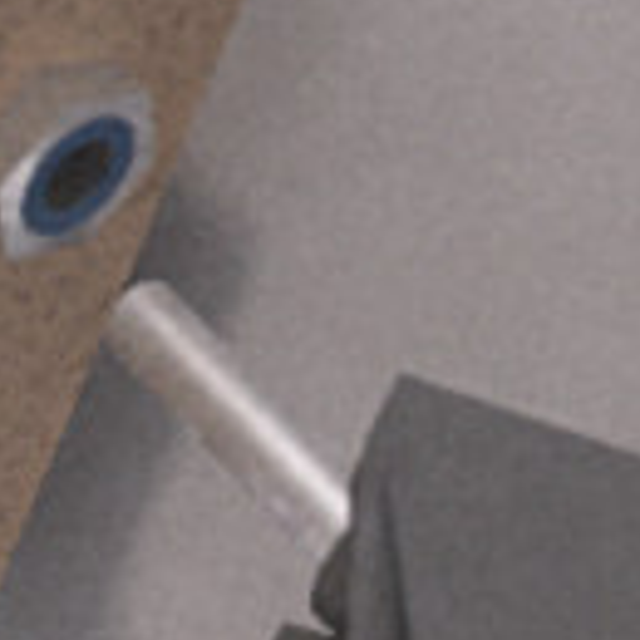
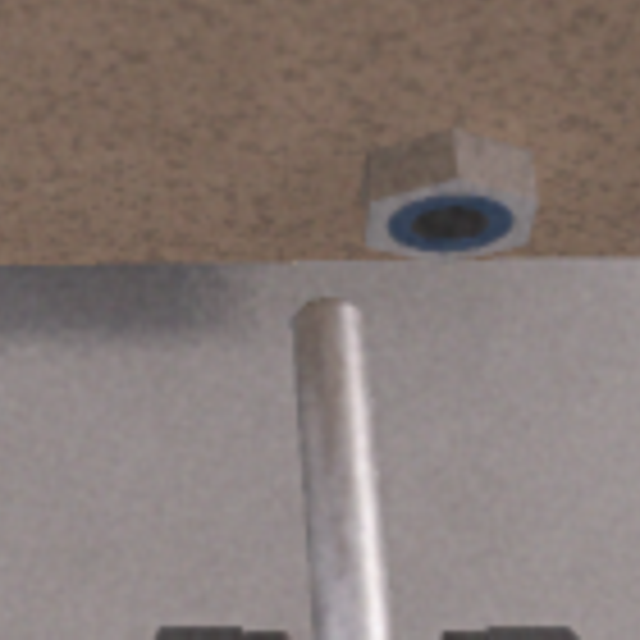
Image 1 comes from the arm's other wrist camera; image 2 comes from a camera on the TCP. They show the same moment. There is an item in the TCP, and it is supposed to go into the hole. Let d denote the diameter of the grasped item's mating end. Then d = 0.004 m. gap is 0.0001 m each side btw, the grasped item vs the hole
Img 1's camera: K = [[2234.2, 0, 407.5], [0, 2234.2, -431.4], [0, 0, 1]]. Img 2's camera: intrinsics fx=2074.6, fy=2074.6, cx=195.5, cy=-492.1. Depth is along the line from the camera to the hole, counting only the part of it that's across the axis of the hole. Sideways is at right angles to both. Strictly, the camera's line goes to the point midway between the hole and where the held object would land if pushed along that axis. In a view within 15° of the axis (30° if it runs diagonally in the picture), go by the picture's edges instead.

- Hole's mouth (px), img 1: (78, 175)
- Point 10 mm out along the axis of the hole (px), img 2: (469, 410)
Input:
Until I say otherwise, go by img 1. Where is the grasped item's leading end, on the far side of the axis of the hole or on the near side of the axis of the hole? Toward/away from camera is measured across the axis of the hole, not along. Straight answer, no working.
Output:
Far side
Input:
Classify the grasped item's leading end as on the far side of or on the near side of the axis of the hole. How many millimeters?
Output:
Far side, 7 mm
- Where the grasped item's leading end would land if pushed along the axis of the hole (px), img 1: (95, 273)
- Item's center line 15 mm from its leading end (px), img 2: (350, 602)
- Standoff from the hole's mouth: 3 mm
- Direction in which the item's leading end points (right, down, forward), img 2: [-0.03, -0.70, 0.71]
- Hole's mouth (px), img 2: (450, 223)
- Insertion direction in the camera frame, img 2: [-0.01, -0.71, 0.70]
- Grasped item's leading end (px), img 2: (326, 308)
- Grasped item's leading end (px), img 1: (129, 307)
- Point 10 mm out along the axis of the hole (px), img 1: (208, 304)
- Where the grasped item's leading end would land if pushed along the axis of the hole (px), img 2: (323, 259)
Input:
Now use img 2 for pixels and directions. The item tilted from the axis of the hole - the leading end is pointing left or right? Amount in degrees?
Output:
Left, 1°
